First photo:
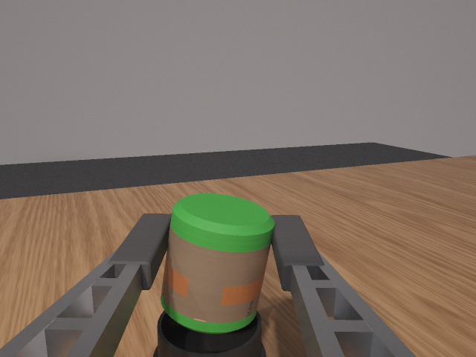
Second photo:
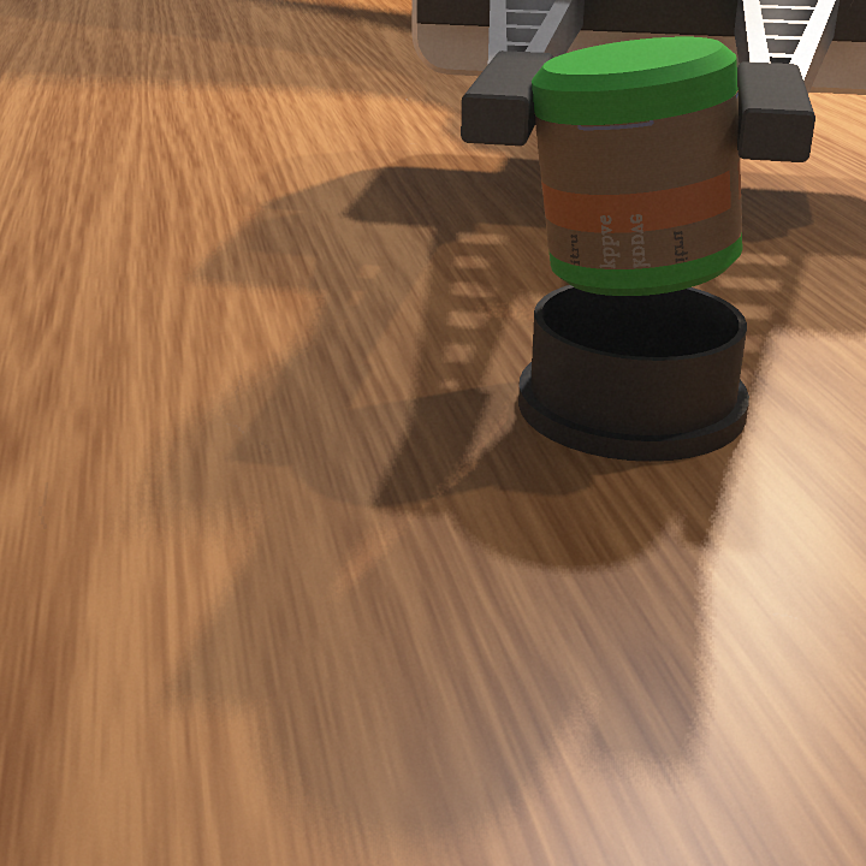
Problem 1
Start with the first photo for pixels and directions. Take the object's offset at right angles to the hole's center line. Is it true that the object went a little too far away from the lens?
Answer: No
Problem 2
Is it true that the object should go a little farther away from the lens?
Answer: Yes
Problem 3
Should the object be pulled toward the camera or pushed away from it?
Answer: pushed
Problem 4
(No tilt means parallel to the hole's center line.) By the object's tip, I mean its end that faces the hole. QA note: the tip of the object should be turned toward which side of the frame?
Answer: Right
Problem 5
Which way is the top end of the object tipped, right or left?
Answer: It's tipped right.
